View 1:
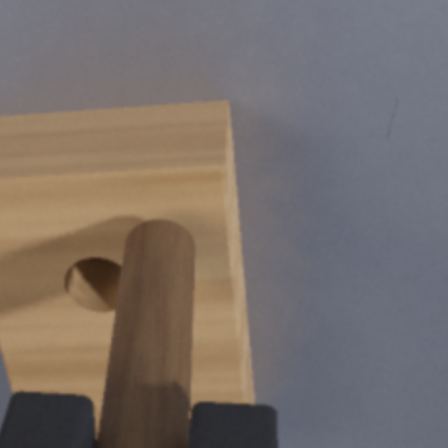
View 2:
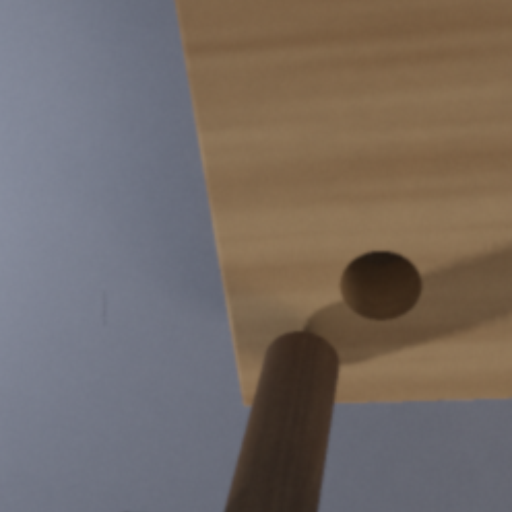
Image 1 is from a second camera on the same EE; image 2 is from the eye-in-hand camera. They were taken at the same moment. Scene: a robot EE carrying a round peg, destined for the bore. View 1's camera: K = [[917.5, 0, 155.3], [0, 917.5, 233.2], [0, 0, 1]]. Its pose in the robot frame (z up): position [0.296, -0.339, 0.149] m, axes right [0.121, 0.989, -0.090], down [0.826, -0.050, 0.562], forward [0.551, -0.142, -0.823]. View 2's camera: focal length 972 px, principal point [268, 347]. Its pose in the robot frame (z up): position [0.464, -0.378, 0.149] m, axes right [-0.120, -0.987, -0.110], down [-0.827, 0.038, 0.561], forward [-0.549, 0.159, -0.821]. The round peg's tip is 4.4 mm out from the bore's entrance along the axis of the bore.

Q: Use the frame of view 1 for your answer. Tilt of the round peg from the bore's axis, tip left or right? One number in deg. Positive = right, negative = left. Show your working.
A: Tip at [160, 248]
30 mm back along its center line: [148, 376]
If it were straight, that would be at [140, 376]
The difference has a component of 7.8 px right
At about 7.41 px/mm, that's 7.8 / 7.41 = 1.1 mm
Its back end leans asin(1.1 / 30) = 2° that way, so its tip points left
Final answer: -2

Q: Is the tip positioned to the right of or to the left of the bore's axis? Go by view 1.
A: right

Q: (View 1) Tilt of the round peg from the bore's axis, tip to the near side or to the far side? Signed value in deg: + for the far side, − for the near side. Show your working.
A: If it were straight, the round peg would be seen about 36° from end-on
It's seen about 35° from end-on
Its back end leans 36 - 35 = 1° to the near side, so its tip points to the far side
Final answer: +1

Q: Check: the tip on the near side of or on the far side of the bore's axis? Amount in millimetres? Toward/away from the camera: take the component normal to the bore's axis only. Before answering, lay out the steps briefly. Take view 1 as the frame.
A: View 1: tip at [160, 248], bore at [98, 285]
View 2: tip at [302, 362], bore at [380, 286]
Let g be the gap along the axis, d the offset away from view 1's camera, and s the offset to the right in view 1
s ≈ 8.9 mm
In view 1 it looks -8.0 mm out along the axis: 0.62 g + 0.78 d - 0.04 s = -8.0
In view 2 it looks 11.9 mm out along the axis: 0.51 g - 0.84 d - 0.18 s = 11.9
Solving: g = 4.5 mm, d = -13.4 mm
Final answer: 13.4 mm to the near side
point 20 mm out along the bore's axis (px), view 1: [80, 363]
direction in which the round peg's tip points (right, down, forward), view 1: [0.05, -0.56, 0.82]
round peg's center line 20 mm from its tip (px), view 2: [284, 446]
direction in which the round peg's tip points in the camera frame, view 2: [0.15, -0.56, 0.82]
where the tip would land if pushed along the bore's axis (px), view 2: [304, 346]
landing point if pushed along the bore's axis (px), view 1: [162, 233]
